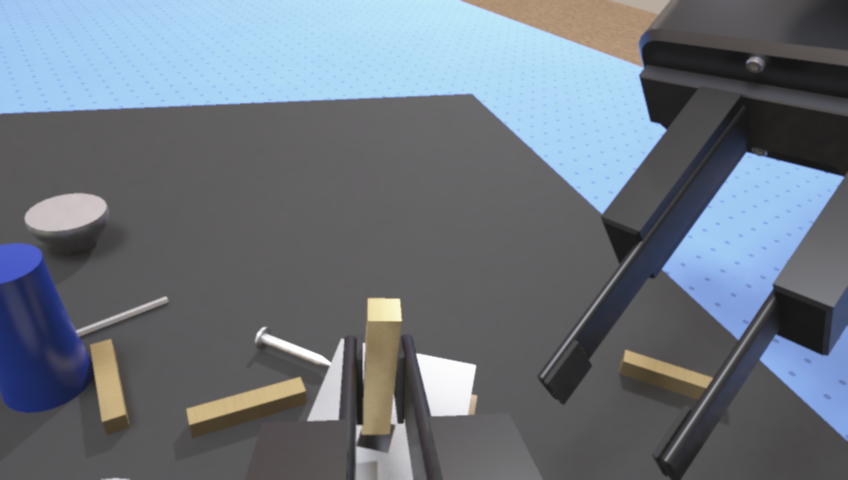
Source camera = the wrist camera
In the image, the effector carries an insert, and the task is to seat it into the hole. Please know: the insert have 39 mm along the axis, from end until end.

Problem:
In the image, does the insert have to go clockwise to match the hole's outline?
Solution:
Yes.

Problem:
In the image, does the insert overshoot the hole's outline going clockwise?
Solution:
No.

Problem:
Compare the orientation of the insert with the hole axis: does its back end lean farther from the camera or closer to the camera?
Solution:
Farther

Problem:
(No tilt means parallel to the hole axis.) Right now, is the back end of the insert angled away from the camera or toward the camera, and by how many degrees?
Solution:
Away from the camera, 3 degrees

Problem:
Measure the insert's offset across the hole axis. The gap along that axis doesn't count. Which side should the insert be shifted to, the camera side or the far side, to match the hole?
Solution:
The far side, 0.6 mm.

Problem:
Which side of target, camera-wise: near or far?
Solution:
Near.

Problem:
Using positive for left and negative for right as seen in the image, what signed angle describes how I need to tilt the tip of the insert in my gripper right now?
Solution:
-2°

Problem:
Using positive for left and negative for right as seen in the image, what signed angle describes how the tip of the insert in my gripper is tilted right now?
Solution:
2°

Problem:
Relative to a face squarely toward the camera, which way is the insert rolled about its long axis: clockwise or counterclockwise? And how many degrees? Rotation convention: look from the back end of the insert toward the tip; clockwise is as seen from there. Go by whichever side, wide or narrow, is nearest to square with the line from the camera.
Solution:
5 deg counterclockwise
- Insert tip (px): [375, 422]
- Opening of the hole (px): [376, 435]
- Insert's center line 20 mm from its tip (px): [379, 369]
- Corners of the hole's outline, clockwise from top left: [365, 419], [394, 425], [387, 452], [357, 445]
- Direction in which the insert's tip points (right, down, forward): [-0.10, 0.81, 0.58]
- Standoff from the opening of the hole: 6.7 mm
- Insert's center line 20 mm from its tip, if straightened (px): [376, 372]
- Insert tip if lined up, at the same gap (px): [376, 420]
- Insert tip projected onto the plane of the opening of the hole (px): [375, 437]
